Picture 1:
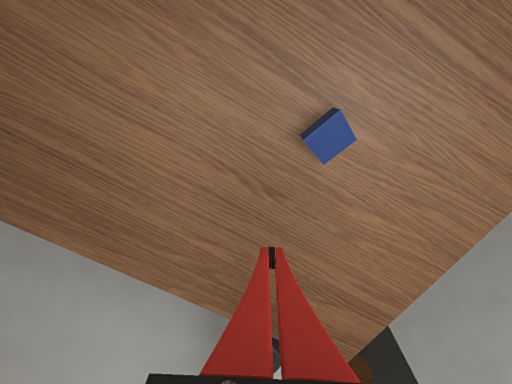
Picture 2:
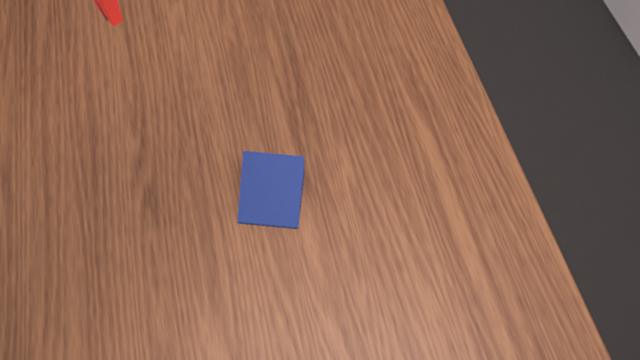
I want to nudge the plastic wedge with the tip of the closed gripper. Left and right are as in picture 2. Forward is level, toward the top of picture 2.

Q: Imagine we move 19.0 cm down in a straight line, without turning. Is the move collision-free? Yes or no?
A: No
